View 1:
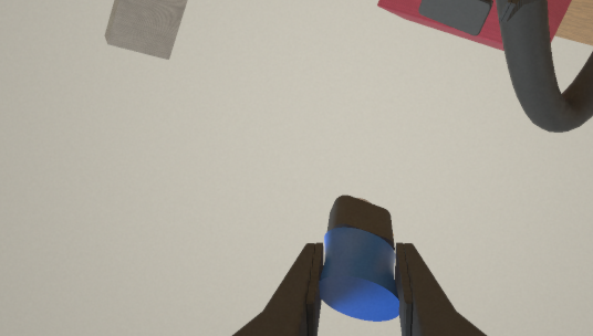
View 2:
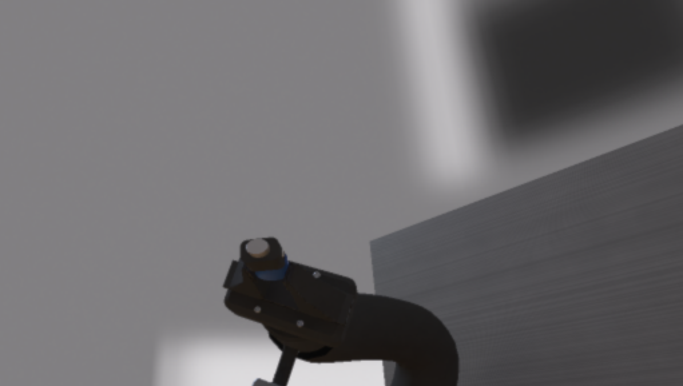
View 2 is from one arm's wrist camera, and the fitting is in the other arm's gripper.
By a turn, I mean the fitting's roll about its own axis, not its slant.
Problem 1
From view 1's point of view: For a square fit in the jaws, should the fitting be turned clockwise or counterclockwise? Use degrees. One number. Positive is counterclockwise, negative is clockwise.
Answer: 22

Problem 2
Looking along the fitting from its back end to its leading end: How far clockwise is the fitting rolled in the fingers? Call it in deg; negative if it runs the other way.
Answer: 22

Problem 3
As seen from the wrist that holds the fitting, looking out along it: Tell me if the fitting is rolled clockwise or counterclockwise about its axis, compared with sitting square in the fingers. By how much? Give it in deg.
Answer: Clockwise, 22°

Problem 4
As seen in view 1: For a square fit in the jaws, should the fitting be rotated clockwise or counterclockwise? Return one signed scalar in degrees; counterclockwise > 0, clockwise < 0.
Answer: 22
